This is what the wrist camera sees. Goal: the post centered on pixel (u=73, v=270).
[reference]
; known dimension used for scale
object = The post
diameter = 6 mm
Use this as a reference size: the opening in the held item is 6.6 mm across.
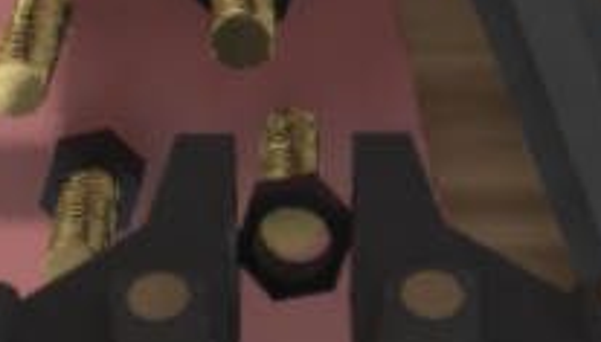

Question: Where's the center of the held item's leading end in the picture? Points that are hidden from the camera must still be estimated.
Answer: (296, 225)
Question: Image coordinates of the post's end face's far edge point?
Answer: (71, 296)
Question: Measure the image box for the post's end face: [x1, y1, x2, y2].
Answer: [43, 244, 103, 296]
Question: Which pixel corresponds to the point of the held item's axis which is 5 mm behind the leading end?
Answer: (292, 244)
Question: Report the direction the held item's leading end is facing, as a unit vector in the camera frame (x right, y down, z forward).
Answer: [0.09, -0.08, 0.99]
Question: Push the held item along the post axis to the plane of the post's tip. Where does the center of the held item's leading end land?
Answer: (296, 208)
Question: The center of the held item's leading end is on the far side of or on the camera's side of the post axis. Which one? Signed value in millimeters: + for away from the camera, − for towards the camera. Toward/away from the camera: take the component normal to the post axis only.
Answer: -9.2
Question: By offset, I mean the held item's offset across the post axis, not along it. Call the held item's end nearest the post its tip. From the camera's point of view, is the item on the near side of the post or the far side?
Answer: The near side.
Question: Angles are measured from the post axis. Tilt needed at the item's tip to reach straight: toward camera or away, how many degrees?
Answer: Toward, 14°
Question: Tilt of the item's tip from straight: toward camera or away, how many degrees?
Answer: Away, 14°
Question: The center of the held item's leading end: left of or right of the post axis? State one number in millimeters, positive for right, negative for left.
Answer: 20.2
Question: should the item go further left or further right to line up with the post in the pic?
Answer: further left
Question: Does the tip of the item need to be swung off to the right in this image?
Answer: No.
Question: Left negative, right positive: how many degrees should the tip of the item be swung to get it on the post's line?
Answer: -6°
